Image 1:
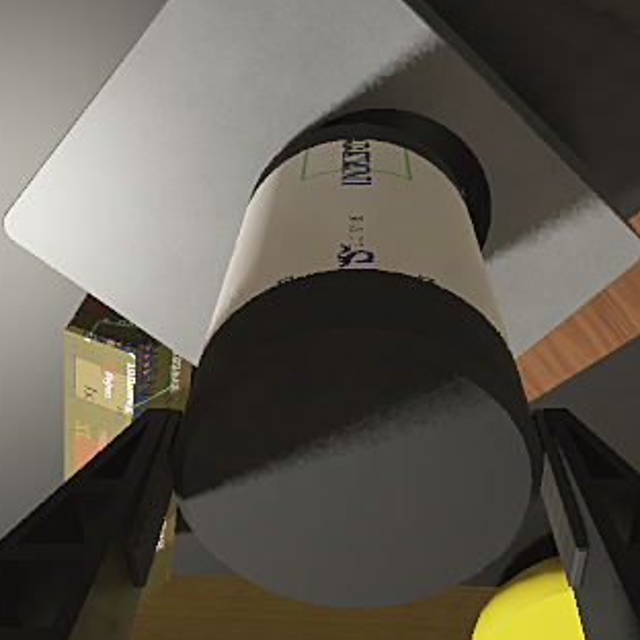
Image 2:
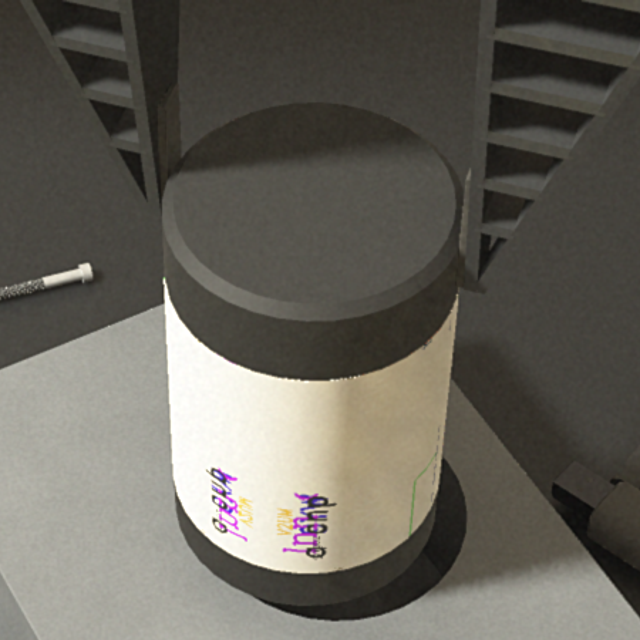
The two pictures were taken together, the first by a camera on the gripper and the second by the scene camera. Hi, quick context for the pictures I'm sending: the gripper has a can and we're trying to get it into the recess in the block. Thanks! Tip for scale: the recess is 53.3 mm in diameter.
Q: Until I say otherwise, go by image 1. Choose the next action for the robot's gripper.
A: Shift the can 6 mm right and 1 mm towards the camera. Then push it straight in.
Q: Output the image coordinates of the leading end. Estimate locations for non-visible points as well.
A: (357, 226)
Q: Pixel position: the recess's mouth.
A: (380, 217)
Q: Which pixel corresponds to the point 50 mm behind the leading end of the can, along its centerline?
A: (357, 344)
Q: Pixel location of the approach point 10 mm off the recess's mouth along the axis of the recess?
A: (381, 235)
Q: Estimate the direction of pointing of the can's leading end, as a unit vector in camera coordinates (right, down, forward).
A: [0.00, -0.49, 0.87]
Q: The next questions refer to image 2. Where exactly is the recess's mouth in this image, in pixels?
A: (333, 511)
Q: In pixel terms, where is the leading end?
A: (304, 503)
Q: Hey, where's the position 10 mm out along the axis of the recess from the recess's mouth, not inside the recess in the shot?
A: (335, 480)
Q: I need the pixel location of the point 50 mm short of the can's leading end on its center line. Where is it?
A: (309, 340)
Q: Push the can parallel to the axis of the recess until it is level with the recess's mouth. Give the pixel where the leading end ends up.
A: (304, 509)
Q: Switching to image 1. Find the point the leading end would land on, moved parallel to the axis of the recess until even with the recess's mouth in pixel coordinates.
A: (357, 223)
